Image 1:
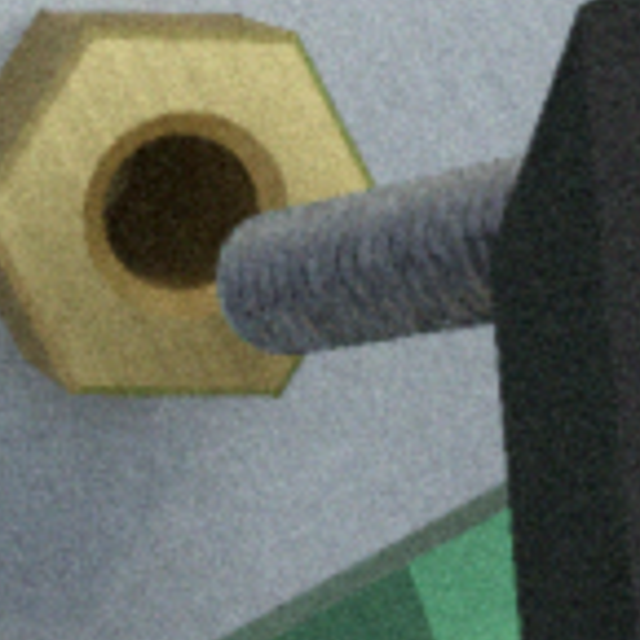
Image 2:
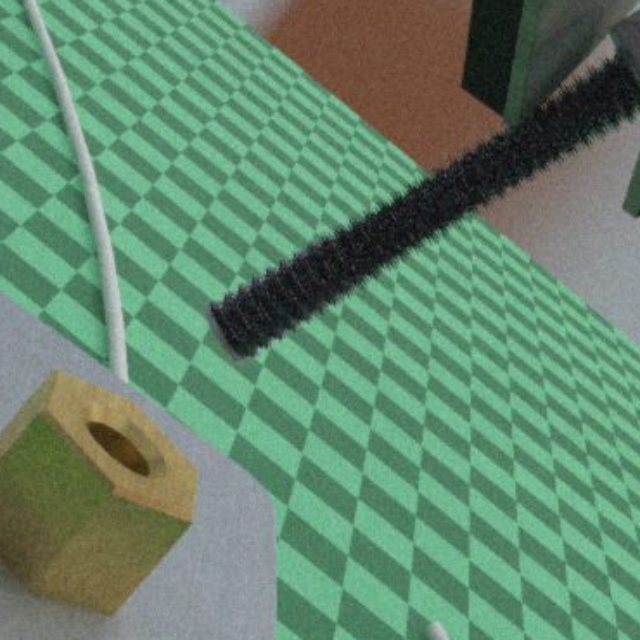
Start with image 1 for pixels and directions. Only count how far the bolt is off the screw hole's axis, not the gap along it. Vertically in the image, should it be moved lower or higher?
Higher

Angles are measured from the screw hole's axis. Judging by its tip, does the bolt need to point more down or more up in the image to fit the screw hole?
up

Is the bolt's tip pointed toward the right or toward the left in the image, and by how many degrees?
Toward the left, 15°

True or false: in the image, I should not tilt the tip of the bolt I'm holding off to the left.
True

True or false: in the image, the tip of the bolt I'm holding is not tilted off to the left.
False

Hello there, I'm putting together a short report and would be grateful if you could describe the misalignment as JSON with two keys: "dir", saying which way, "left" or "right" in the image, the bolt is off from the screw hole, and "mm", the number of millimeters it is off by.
{"dir": "right", "mm": 1}

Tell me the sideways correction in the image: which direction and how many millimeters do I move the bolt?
Left, 1 mm

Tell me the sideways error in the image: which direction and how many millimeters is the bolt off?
Right, 1 mm
